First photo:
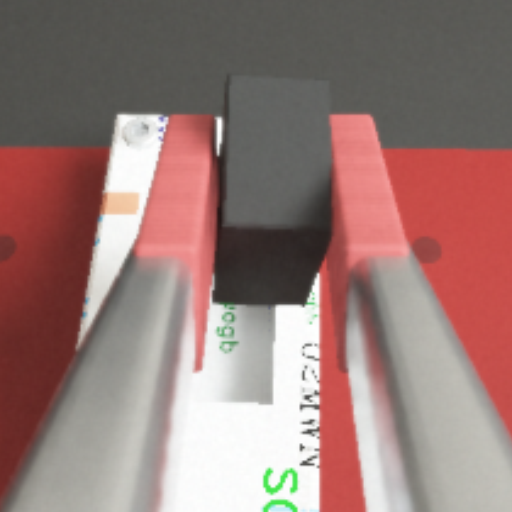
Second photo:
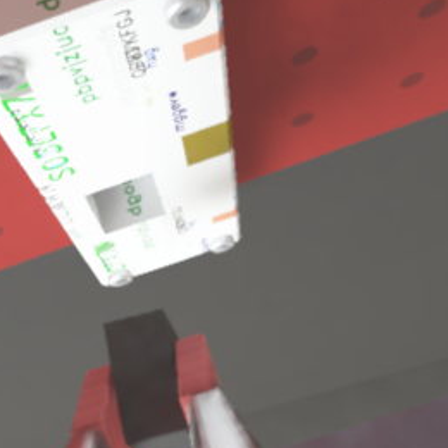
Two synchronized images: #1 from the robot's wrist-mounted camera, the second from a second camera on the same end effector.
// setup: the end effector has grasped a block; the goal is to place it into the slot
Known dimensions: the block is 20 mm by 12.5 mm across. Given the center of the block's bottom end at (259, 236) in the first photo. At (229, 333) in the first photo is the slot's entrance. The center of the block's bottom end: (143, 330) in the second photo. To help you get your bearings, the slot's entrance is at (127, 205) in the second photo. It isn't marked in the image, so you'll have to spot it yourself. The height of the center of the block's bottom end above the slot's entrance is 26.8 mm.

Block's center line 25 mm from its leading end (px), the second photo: (165, 444)
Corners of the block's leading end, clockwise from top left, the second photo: (103, 322), (162, 307), (179, 338), (125, 351)
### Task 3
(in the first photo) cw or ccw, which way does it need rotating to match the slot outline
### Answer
cw
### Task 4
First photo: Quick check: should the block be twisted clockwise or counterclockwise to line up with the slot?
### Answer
clockwise
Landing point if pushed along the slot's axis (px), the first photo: (260, 316)
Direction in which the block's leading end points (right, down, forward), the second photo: [-0.18, -0.93, 0.31]
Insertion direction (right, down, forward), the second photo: [-0.29, -0.93, 0.23]
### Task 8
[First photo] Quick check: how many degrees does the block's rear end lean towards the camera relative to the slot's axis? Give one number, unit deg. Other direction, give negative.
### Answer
+5.5
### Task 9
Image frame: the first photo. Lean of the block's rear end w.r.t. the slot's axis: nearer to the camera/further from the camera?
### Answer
Nearer
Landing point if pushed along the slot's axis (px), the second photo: (108, 218)
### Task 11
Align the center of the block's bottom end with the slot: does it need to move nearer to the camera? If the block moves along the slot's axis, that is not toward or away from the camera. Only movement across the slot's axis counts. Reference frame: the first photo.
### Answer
Yes
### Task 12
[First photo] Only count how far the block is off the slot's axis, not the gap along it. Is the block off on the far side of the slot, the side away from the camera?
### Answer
Yes
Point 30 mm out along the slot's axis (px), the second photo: (167, 333)
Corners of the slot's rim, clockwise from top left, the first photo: (189, 269), (277, 272), (272, 404), (176, 401)
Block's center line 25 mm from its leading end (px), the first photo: (278, 149)
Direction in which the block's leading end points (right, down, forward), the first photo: [-0.10, 0.51, 0.85]
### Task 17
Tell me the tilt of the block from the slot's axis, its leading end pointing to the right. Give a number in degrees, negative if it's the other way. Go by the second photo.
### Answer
+5.9
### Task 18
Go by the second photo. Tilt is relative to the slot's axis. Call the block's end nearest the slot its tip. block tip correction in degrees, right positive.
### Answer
-5.9
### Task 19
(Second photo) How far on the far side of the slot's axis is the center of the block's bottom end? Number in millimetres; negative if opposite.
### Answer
+4
